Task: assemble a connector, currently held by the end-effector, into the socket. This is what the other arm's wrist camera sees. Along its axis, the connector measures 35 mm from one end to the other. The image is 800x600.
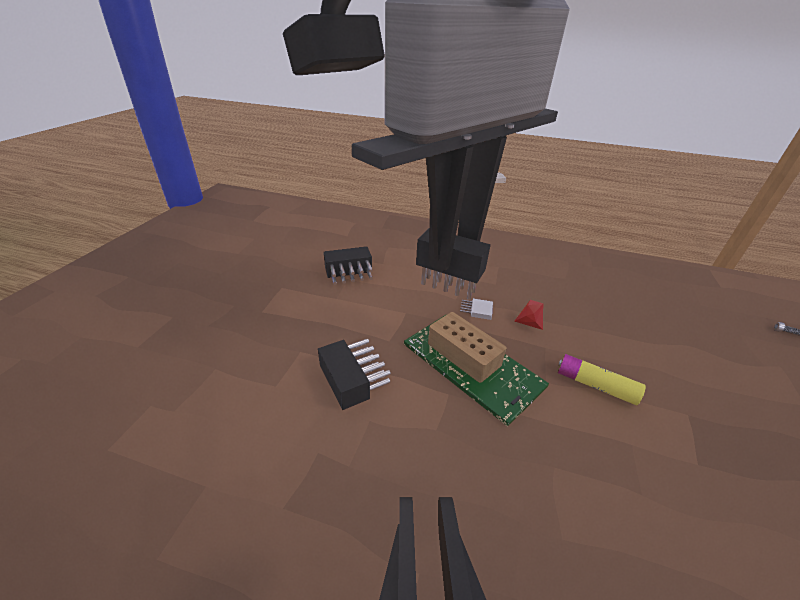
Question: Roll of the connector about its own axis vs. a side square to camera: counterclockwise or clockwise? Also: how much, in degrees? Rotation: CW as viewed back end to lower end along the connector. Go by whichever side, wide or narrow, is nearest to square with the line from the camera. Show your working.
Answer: Across its lower end, its midline runs from (423, 279) to (472, 295)
Square to the camera, that would run from (421, 284) to (474, 290)
So it's rolled about 18° clockwise
Answer: clockwise, 18 degrees
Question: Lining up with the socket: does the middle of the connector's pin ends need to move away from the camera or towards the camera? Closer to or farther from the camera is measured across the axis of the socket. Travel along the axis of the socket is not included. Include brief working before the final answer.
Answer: Lower end at (447, 287), socket at (467, 336)
Gap along the axis ≈ 29.9 mm
Pushed straight in, it lands at (443, 321)
Its miss has a component of 10.9 px away from the camera
Scale that way ≈ 0.95 px/mm
Offset = 10.9 / 0.95 = 11.5 mm
Answer: towards
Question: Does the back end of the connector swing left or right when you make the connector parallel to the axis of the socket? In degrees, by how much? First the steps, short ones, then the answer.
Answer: Lower end at (447, 287)
20 mm back along its center line: (451, 262)
If it were straight, that would be at (451, 262)
The difference has a component of 0.0 px left
At about 1.6 px/mm, that's 0.0 / 1.6 = 0.0 mm
Its back end leans asin(0.0 / 20) = 0° that way
Answer: 0 degrees
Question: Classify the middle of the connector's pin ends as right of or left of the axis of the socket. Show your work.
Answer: Lower end at (447, 287), socket at (467, 336)
Gap along the axis ≈ 29.9 mm
Pushed straight in, it lands at (443, 321)
Its miss has a component of 26.1 px left
Scale that way ≈ 1.45 px/mm
Offset = 26.1 / 1.45 = 18.0 mm
Answer: left
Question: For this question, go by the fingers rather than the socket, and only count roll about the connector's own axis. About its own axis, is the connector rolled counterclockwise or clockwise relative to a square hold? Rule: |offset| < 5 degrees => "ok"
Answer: counterclockwise
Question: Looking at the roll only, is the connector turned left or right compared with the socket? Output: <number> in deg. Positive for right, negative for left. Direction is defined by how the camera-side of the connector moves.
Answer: 20
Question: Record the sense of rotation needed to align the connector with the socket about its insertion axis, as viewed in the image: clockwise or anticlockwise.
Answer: clockwise
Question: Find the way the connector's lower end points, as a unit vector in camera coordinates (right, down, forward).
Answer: [-0.03, 0.78, 0.62]
